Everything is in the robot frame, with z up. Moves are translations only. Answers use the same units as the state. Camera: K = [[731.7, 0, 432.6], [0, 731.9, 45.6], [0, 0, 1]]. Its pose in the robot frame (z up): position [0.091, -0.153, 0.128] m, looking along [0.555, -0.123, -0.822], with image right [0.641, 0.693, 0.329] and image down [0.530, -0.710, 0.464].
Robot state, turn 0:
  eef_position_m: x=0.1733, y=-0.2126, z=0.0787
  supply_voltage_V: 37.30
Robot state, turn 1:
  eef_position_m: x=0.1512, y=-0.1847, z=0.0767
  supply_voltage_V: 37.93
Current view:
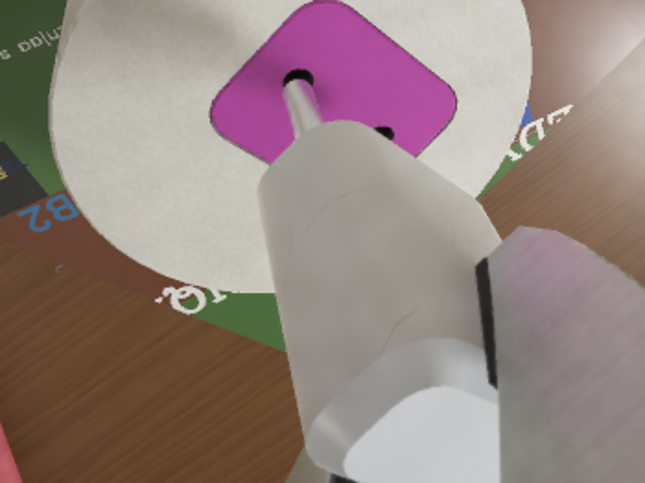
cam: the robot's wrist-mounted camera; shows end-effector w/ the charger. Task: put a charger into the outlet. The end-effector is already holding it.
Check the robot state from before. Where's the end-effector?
x=0.1512, y=-0.1847, z=0.0767
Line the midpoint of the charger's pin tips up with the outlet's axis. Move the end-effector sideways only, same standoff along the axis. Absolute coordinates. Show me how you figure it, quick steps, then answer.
Now at x=0.1512, y=-0.1847, z=0.0767
Move by x=0.0034, y=-0.0014, z=0.0000
x: 0.1512 + 0.0034 = 0.1546
y: -0.1847 - 0.0014 = -0.1861
z: 0.0767 + 0.0000 = 0.0767
Answer: x=0.1546, y=-0.1861, z=0.0767
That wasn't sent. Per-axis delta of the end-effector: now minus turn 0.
x=-0.0221, y=0.0279, z=-0.0020
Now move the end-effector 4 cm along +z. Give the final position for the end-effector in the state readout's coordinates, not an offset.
x=0.1512, y=-0.1847, z=0.1167
